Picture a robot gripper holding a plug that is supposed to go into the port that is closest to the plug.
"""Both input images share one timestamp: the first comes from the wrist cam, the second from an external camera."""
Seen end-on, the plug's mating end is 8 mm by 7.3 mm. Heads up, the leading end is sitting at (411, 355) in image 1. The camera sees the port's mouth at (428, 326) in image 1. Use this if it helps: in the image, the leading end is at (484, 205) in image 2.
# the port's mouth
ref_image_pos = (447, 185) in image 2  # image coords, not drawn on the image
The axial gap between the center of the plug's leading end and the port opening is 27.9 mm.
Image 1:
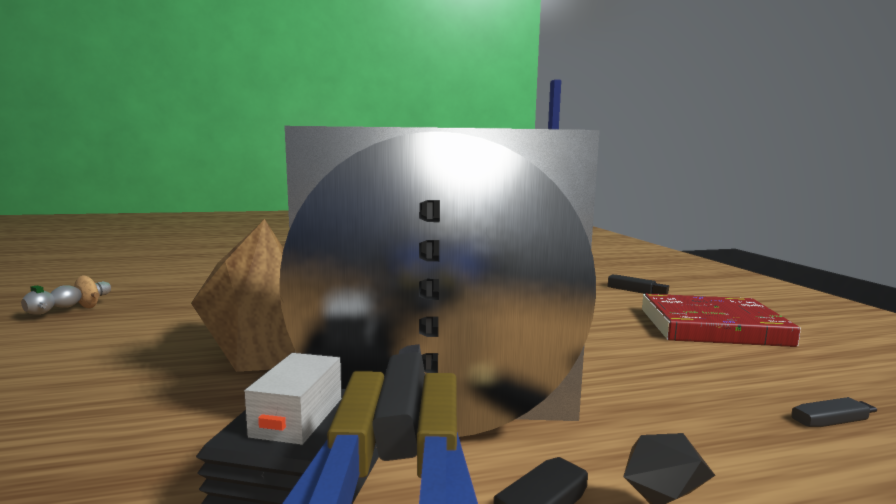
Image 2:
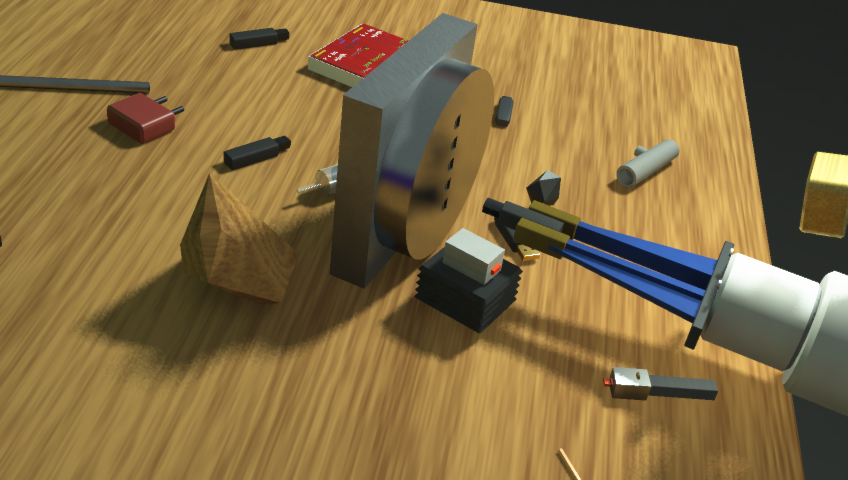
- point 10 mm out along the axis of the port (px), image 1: (426, 335)
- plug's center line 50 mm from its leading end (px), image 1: (395, 436)
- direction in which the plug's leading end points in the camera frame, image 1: [0.01, -0.23, 0.97]
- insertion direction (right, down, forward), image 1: [0.03, -0.20, 0.98]
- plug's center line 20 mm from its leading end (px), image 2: (513, 216)
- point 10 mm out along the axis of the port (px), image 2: (461, 191)
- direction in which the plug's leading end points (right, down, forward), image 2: [-0.90, -0.36, 0.26]
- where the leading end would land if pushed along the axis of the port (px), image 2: (444, 190)
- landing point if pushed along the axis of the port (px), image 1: (418, 328)
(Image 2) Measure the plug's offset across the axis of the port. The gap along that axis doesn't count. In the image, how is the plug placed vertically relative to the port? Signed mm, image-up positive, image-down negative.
-3 mm
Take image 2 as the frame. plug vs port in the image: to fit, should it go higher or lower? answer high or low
high
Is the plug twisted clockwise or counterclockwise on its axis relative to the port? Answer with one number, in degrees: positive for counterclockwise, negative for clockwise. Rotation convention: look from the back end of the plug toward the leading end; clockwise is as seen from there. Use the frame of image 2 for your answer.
9.2
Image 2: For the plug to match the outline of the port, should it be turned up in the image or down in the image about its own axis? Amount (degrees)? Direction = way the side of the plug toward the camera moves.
up, 9.2°
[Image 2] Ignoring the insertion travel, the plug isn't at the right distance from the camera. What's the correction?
Move it farther from the camera.
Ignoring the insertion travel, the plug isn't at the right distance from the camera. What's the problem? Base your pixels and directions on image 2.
It's too close to the camera.
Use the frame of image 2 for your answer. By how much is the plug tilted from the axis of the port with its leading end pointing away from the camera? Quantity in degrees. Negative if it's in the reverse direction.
-1.9
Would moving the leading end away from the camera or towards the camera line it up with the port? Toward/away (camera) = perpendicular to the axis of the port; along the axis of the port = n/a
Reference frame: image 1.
towards
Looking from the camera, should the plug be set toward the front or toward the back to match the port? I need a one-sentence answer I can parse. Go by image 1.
It should be set toward the front.
